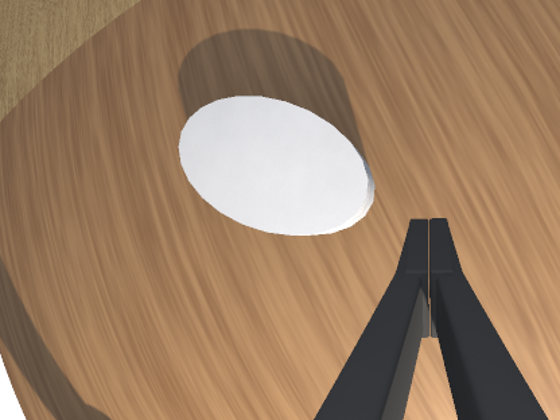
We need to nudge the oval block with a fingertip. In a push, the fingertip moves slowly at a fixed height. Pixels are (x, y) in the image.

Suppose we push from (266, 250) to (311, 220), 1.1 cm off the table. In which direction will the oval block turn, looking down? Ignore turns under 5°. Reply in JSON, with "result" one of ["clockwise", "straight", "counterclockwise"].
{"result": "counterclockwise"}
